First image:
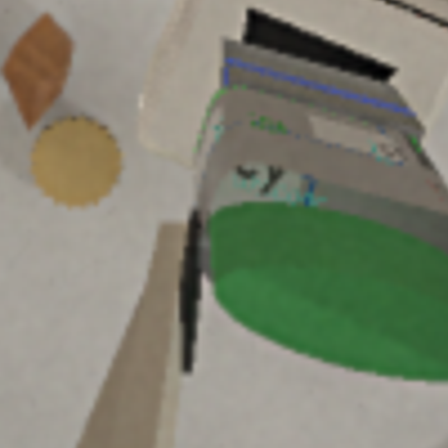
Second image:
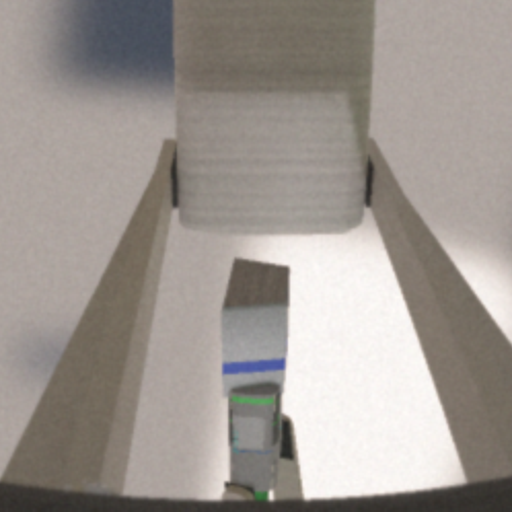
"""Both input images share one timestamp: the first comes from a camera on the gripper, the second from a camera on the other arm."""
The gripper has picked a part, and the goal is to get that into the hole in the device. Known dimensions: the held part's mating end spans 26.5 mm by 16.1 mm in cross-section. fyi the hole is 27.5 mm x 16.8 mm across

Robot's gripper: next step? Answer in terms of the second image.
Roll the part 6° clockwise, as seen from its tail end. Shift the part 4 mm towards the camera. Then push it straight in.
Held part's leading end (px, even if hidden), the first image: [292, 111]
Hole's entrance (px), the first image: [303, 83]
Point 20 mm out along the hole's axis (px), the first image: [312, 107]
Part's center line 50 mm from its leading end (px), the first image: [325, 206]
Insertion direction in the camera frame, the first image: [-0.05, -0.10, 0.99]
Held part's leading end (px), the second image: [258, 282]
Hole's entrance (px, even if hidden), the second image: [258, 191]
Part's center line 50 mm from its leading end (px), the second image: [256, 418]
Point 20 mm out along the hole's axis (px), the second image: [257, 262]
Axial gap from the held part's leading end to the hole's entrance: 28 mm
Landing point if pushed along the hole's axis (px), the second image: [259, 185]
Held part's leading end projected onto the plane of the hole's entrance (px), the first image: [282, 76]

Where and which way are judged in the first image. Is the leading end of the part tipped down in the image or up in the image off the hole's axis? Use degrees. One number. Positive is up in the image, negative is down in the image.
1

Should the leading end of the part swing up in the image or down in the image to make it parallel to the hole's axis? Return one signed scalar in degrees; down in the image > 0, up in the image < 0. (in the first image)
1
